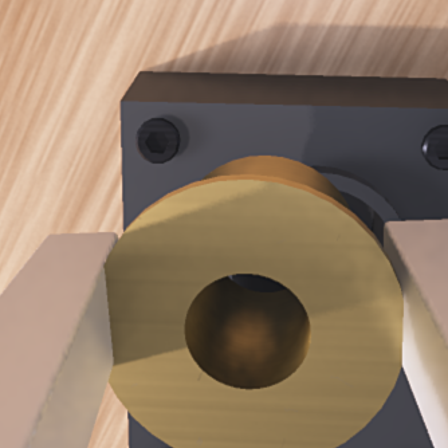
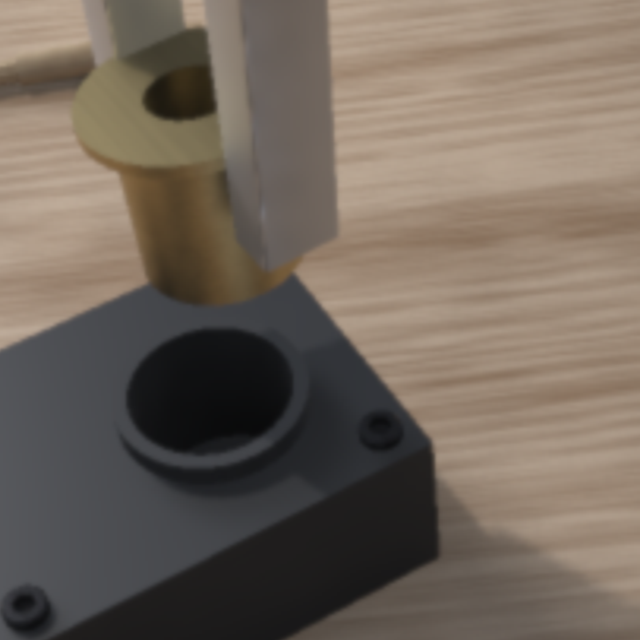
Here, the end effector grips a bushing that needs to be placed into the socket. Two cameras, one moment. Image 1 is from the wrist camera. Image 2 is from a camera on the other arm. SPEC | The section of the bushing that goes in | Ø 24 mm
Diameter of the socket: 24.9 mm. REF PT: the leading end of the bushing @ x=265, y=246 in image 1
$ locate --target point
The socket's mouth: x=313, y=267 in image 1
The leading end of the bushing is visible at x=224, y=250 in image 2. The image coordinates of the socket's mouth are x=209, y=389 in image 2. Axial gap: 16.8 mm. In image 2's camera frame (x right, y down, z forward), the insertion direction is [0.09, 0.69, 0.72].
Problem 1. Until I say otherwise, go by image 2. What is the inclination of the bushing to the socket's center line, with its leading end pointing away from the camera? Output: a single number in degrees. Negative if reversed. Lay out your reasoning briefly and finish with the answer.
Leading end at x=224, y=250
20 mm back along its center line: x=199, y=137
If it were straight, that would be at x=205, y=144
The difference has a component of 8.3 px away from the camera
At about 4.74 px/mm, that's 8.3 / 4.74 = 1.8 mm
Its back end leans asin(1.8 / 20) = 5° that way, so its leading end points toward the camera
Answer: -5
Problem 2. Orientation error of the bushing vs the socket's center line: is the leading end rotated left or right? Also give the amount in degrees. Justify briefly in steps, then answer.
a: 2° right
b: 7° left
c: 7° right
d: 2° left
Leading end at x=224, y=250
20 mm back along its center line: x=199, y=137
If it were straight, that would be at x=205, y=144
The difference has a component of 4.3 px left
At about 7.37 px/mm, that's 4.3 / 7.37 = 0.6 mm
Its back end leans asin(0.6 / 20) = 2° that way, so its leading end points right
Answer: a
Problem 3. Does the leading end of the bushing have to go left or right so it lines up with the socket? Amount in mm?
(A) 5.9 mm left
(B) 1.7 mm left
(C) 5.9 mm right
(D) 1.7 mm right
A
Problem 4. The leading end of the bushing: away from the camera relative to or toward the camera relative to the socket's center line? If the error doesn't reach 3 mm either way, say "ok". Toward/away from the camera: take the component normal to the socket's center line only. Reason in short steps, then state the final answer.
Image 2: leading end at x=224, y=250, socket at x=209, y=389
Image 1: leading end at x=265, y=246, socket at x=313, y=267
Let g be the gap along the axis, d the offset away from image 2's camera, and s the offset to the right in image 2
s ≈ 5.9 mm
In image 2 it looks 19.0 mm out along the axis: 0.67 g + 0.74 d - 0.01 s = 19.0
In image 1 it looks -4.0 mm out along the axis: 0.36 g - 0.51 d - 0.78 s = -4.0
Solving: g = 16.7 mm, d = 10.6 mm
Answer: away
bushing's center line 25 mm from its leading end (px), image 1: x=249, y=323
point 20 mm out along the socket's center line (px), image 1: x=325, y=321
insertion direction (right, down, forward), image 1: [0.00, -0.37, 0.93]
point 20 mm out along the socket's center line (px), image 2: x=190, y=293
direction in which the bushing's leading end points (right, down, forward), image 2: [0.14, 0.74, 0.66]
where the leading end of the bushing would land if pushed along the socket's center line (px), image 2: x=239, y=330
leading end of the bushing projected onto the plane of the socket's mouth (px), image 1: x=262, y=208
